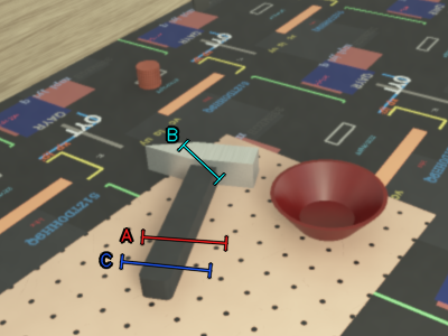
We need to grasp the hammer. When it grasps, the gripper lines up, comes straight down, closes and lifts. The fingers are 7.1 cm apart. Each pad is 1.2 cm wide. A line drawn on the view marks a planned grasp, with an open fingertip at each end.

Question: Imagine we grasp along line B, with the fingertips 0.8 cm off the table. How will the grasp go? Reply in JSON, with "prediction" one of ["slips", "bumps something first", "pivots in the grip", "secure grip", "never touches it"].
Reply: {"prediction": "bumps something first"}
